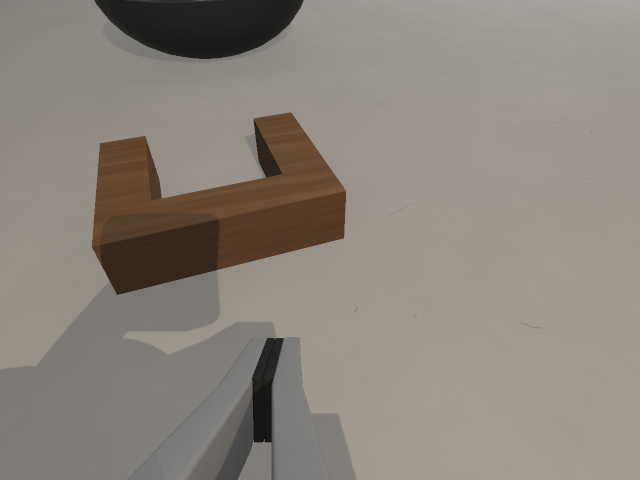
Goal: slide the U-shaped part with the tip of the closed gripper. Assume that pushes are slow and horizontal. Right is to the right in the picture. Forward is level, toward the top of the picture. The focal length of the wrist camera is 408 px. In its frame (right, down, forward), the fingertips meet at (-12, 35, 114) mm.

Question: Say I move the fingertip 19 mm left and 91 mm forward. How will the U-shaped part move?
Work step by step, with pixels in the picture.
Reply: The push goes from (275, 363) to (248, 179).
In the picture, it goes mostly up.
The center of mass is at (220, 198). Projected to the push's height, it's at (217, 181).
The push's line passes right of the center of mass.
Pushing up, right of the center of mass, turns it counterclockwise.
Answer: It slides, and turns counterclockwise by about 15° (seen from above).

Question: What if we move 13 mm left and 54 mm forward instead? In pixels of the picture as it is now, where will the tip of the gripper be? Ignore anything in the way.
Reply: (252, 234)

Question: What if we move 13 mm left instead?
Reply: (229, 363)
